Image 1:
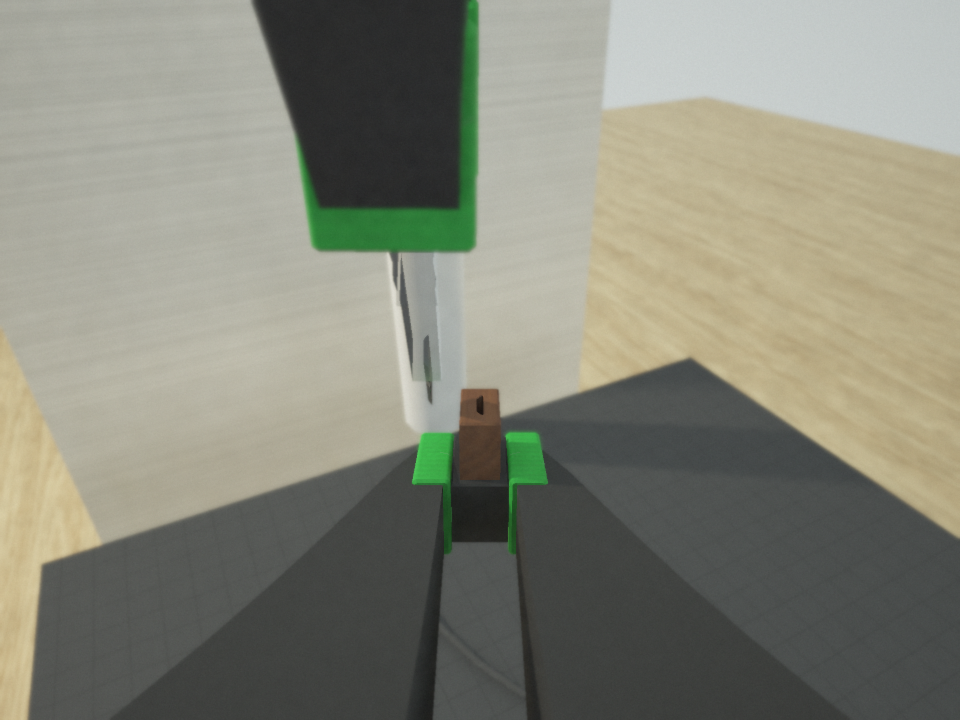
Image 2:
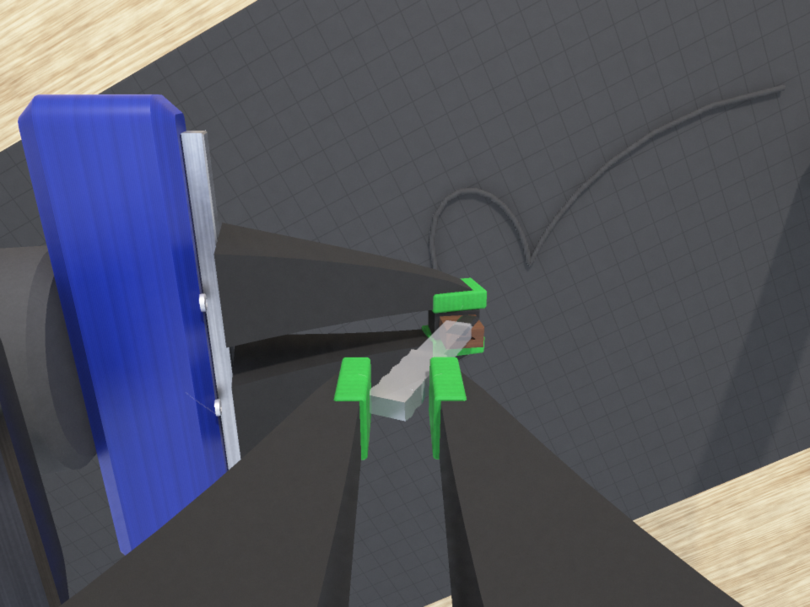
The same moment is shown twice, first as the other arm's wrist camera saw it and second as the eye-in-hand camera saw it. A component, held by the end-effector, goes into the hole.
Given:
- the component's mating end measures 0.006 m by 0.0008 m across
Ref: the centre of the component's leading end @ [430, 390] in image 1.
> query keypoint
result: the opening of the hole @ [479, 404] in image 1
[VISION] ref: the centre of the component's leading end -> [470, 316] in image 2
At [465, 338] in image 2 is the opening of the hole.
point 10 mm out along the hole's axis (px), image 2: [473, 352]
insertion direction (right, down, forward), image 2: [-0.14, -0.35, 0.93]
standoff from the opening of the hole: 2.3 mm

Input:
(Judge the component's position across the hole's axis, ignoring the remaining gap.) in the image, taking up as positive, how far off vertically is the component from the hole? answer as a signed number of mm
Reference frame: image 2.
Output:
+8.5 mm

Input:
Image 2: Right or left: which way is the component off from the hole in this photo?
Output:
It's off to the right.
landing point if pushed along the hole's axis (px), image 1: [430, 402]
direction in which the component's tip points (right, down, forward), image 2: [0.43, -0.33, 0.84]
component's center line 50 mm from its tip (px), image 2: [398, 394]
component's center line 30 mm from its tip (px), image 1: [418, 284]
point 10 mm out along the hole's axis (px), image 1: [479, 351]
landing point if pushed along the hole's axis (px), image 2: [468, 313]

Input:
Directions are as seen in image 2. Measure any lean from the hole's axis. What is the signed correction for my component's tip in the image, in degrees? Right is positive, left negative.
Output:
-33.2°

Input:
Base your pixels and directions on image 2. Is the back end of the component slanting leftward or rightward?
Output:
It slants leftward.
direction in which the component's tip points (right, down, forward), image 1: [-0.02, 0.50, 0.86]

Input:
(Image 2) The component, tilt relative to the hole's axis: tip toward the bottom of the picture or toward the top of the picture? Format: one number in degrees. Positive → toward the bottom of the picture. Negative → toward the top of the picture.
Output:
-1.0

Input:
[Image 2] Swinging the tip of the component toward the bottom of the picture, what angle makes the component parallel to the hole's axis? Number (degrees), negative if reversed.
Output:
1.0

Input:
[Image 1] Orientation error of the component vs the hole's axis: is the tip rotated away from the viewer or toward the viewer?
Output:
away

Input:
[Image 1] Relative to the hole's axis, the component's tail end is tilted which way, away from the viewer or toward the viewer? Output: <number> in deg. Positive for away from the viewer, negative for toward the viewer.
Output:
-33.2
